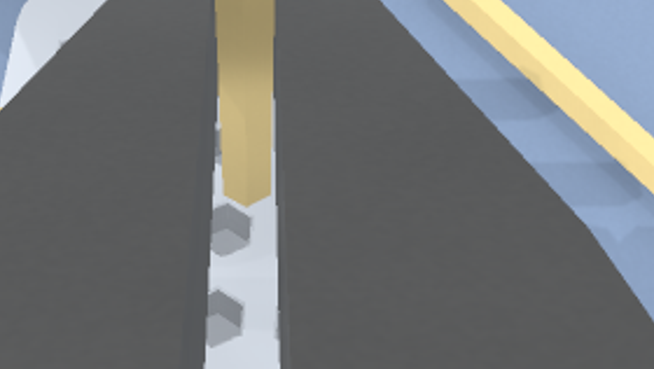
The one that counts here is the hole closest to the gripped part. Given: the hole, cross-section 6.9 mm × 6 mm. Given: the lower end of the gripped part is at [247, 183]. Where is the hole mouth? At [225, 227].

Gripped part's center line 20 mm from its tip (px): [246, 100]
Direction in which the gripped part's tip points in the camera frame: [-0.04, 0.54, 0.84]
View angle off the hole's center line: 25°
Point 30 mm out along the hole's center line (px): [230, 102]
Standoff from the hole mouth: 10.8 mm
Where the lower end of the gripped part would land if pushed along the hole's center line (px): [244, 224]
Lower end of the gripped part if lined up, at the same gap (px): [226, 186]
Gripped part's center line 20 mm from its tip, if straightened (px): [253, 95]
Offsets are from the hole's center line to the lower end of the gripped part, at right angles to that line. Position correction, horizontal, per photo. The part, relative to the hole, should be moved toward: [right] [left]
Left
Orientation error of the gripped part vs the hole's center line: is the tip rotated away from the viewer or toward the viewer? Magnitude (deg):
Away, 2°
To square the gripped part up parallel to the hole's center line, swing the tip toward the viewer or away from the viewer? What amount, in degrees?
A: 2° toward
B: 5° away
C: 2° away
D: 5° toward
A
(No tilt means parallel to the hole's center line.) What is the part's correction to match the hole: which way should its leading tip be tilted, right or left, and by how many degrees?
Left, 2 degrees
